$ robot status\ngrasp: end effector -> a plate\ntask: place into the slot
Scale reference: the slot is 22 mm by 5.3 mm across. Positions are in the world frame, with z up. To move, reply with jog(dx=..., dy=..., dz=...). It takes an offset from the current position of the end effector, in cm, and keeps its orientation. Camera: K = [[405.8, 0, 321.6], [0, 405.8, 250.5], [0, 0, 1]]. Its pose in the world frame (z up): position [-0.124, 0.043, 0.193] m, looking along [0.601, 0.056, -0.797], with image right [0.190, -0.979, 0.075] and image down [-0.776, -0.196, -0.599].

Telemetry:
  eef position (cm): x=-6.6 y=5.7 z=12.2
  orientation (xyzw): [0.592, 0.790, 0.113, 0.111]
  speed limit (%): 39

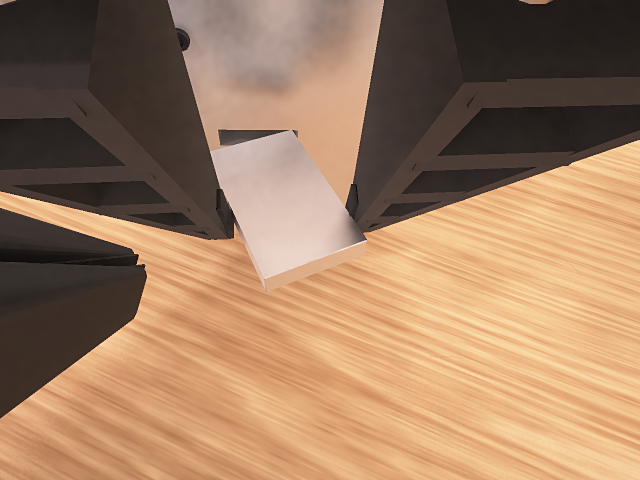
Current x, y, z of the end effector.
x=-6.6 y=5.7 z=12.2
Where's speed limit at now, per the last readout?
39%
